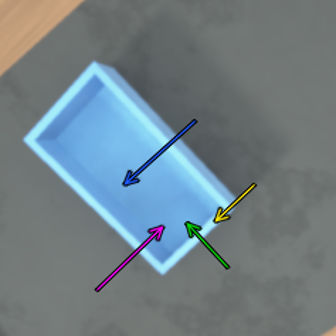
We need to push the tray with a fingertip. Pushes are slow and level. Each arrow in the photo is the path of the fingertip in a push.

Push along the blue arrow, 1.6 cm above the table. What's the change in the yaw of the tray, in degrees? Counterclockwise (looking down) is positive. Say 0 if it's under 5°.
0
